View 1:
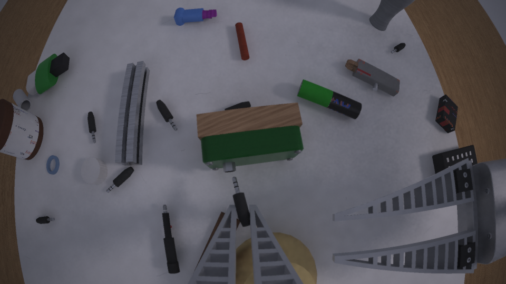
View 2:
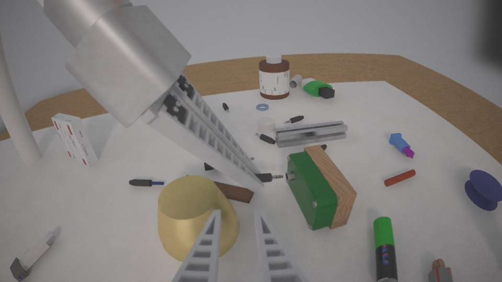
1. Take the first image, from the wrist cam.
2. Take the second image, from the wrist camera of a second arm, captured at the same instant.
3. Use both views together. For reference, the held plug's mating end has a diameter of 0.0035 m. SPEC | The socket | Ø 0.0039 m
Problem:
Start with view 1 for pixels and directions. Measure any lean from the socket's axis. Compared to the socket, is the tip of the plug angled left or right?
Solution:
Left.
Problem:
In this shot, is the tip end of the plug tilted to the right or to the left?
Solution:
It's tilted to the left.
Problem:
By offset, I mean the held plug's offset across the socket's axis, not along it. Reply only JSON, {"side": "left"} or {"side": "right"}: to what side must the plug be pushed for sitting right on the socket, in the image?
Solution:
{"side": "left"}
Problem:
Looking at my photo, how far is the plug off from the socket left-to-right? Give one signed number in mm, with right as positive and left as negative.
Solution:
+3 mm
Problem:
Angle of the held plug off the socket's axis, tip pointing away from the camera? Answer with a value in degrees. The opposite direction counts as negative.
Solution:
15
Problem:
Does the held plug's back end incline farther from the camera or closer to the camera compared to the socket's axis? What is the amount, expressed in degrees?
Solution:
15° closer
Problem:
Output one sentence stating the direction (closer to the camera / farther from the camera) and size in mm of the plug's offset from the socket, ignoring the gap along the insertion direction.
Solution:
The plug is 4 mm closer to the camera.
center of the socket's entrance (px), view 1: x=229, y=171
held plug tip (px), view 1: x=233, y=177
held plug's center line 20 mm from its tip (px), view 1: x=240, y=202
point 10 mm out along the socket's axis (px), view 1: x=231, y=184
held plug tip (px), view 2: x=282, y=176
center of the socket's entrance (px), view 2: x=286, y=176
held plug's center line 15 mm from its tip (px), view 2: x=269, y=177
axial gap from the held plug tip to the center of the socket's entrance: 5 mm
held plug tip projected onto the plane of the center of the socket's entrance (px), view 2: x=287, y=175
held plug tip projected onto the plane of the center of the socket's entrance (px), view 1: x=233, y=170
